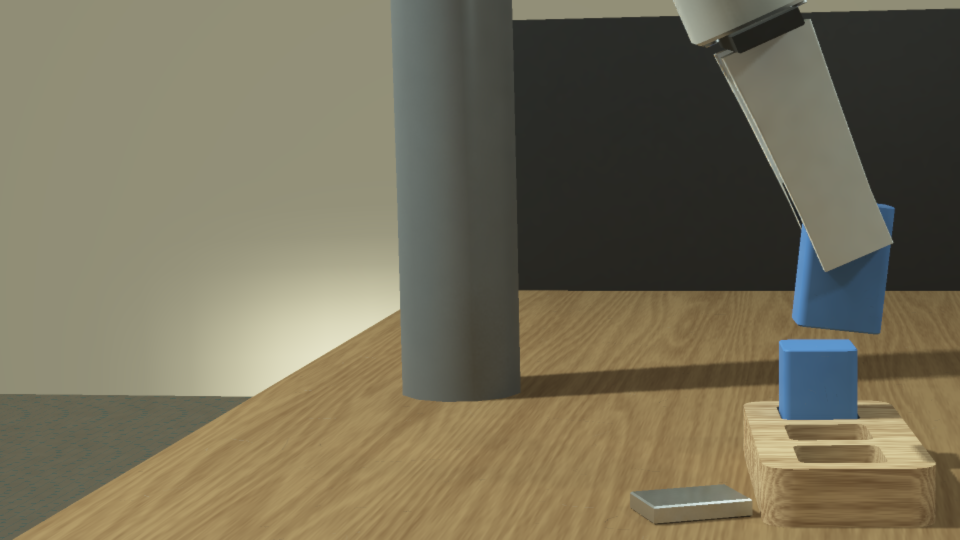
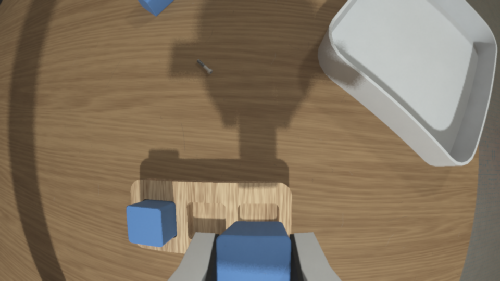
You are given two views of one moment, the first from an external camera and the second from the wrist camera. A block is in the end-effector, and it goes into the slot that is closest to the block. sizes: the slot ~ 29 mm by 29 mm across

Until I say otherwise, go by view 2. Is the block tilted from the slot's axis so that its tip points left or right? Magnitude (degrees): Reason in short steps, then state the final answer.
Tip at [257, 245]
30 mm back along its center line: [254, 261]
If it were straight, that would be at [257, 269]
The difference has a component of 2.6 px left
At about 2.44 px/mm, that's 2.6 / 2.44 = 1.1 mm
Its rear end leans asin(1.1 / 30) = 2° that way, so its tip points right
Answer: 2 degrees right
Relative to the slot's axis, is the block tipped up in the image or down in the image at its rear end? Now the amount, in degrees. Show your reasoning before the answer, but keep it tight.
Tip at [257, 245]
30 mm back along its center line: [254, 261]
If it were straight, that would be at [257, 269]
The difference has a component of 7.2 px up in the image
At about 2.1 px/mm, that's 7.2 / 2.1 = 3.4 mm
Its rear end leans asin(3.4 / 30) = 7° that way, so its tip points down in the image
Answer: 7 degrees up
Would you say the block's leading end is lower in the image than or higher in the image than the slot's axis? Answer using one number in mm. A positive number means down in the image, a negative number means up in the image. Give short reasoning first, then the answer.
Tip at [257, 245], slot at [258, 223]
Gap along the axis ≈ 43.1 mm
Pushed straight in, it lands at [258, 225]
Its miss has a component of 1.9 px down in the image
Scale that way ≈ 1.33 px/mm
Offset = 1.9 / 1.33 = 1.4 mm
Answer: 1.4
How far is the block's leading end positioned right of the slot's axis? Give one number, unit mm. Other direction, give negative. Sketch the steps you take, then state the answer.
Tip at [257, 245], slot at [258, 223]
Gap along the axis ≈ 43.1 mm
Pushed straight in, it lands at [258, 225]
Its miss has a component of 0.1 px right
Scale that way ≈ 1.4 px/mm
Offset = 0.1 / 1.4 = 0.1 mm
Answer: 0.1
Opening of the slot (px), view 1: [839, 453]
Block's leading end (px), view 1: [835, 326]
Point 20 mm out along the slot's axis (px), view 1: [839, 395]
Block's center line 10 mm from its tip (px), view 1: [838, 296]
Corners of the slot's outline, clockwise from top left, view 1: [792, 445], [877, 445], [889, 462], [799, 463]
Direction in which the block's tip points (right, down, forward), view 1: [-0.10, 0.99, 0.08]
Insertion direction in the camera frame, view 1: [0.02, 0.99, 0.11]
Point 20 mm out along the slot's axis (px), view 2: [258, 231]
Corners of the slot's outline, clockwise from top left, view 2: [237, 203], [278, 203], [278, 242], [238, 242]
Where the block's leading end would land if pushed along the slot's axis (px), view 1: [835, 453]
